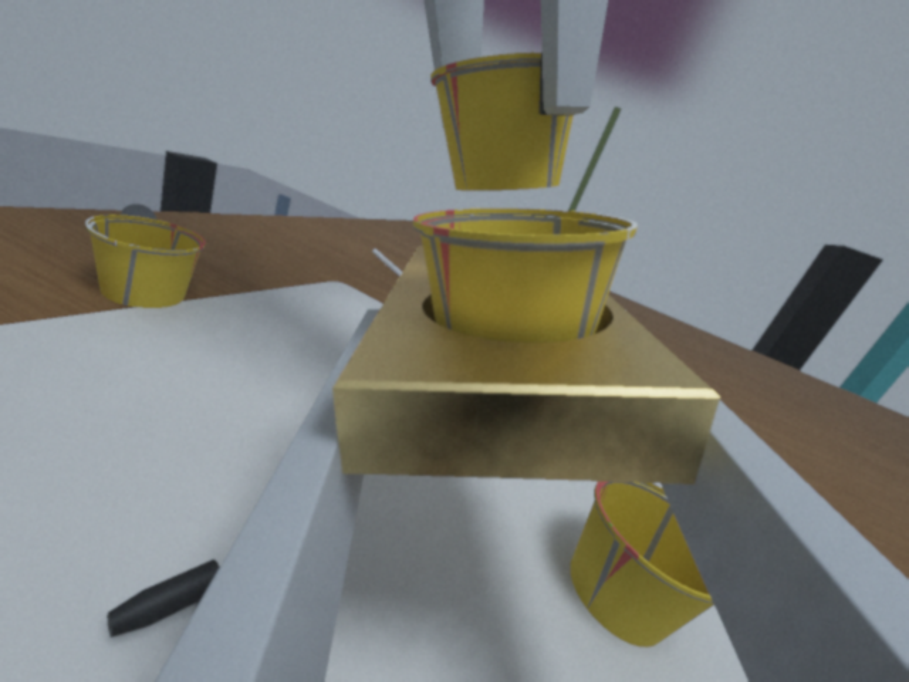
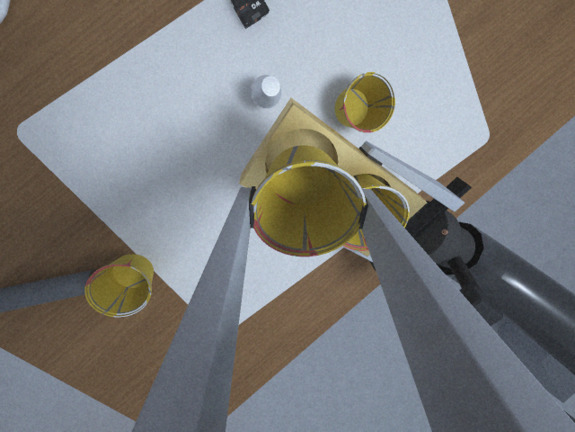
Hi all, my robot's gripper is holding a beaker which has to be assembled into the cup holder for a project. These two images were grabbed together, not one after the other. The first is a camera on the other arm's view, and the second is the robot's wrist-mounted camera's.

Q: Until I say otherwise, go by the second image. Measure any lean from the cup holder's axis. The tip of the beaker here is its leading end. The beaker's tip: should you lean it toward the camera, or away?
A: away
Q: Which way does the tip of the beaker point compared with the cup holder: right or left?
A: Right
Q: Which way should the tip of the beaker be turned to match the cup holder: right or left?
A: Left
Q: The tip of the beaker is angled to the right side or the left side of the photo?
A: It is angled to the right side.
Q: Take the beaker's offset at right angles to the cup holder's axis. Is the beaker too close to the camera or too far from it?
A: Too close
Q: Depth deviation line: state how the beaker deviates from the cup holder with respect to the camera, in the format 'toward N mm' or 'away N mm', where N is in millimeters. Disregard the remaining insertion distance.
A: toward 5 mm
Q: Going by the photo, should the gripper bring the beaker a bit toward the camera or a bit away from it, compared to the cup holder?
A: A bit away from the camera, 5 mm.
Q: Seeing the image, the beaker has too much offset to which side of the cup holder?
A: The left
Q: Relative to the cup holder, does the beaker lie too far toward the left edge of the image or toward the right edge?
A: It lies too far toward the left edge.
